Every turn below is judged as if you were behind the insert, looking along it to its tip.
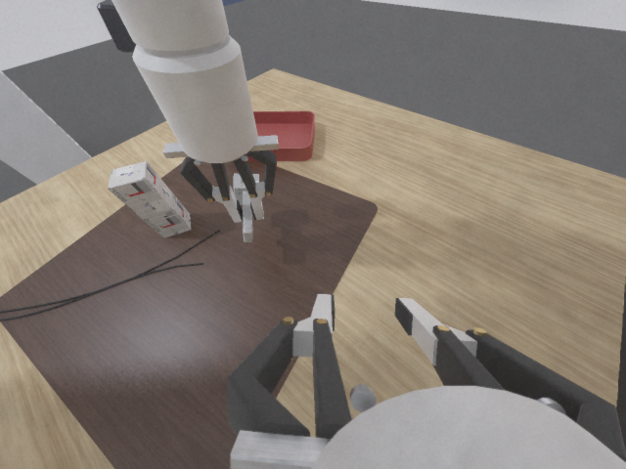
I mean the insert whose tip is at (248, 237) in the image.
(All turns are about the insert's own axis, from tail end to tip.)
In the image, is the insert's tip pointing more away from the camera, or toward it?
toward
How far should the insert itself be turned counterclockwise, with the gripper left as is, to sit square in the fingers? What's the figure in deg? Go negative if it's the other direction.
-9
